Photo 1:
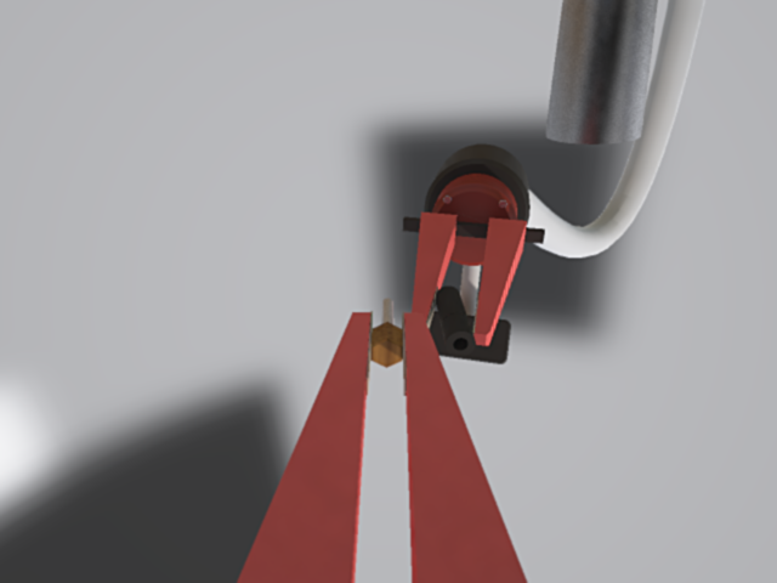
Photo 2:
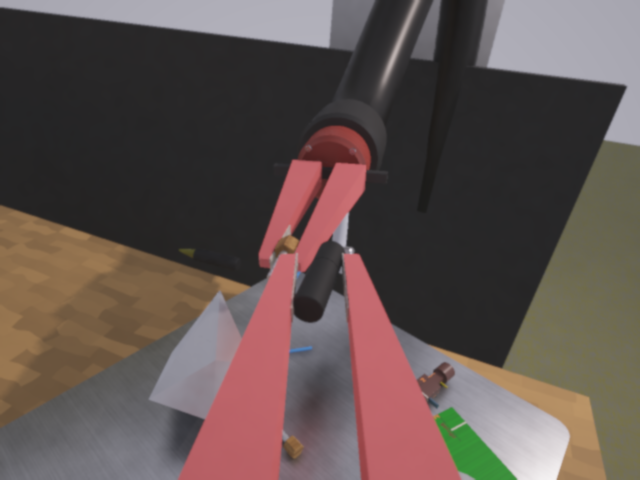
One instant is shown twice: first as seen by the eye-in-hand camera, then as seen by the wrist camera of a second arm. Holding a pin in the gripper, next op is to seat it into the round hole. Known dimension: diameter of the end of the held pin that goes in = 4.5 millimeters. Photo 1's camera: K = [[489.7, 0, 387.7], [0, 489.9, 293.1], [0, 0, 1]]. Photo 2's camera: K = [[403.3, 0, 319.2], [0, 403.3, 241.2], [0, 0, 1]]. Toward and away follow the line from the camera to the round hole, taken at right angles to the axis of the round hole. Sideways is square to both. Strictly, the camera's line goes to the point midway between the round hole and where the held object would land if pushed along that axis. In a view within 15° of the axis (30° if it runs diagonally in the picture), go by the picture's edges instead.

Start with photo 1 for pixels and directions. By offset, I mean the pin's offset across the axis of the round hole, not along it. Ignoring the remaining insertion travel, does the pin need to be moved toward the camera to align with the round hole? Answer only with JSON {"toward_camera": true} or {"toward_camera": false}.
{"toward_camera": false}

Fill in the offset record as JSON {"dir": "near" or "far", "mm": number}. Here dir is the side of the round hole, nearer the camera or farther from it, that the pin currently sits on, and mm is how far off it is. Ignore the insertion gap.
{"dir": "near", "mm": 24.4}

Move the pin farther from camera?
Yes

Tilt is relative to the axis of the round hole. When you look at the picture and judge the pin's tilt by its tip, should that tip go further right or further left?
The tip should go further left.

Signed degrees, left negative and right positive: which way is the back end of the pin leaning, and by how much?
-2.0°

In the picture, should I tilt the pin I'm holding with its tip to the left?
Yes

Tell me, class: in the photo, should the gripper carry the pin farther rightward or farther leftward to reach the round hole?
It should carry it farther rightward.

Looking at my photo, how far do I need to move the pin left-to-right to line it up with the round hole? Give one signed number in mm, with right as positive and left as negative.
+25.1 mm

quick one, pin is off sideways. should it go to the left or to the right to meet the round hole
to the right
